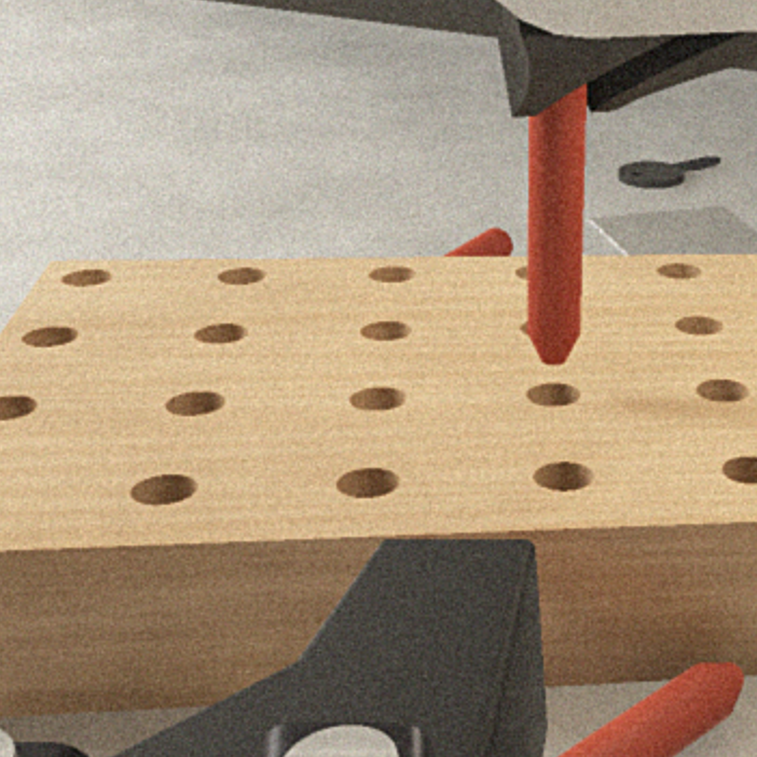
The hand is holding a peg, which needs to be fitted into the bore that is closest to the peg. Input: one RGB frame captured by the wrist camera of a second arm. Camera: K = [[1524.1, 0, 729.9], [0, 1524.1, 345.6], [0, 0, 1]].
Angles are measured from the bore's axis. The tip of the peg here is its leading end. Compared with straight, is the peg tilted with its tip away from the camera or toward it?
It's tilted with its tip away from the camera.
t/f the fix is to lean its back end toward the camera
false
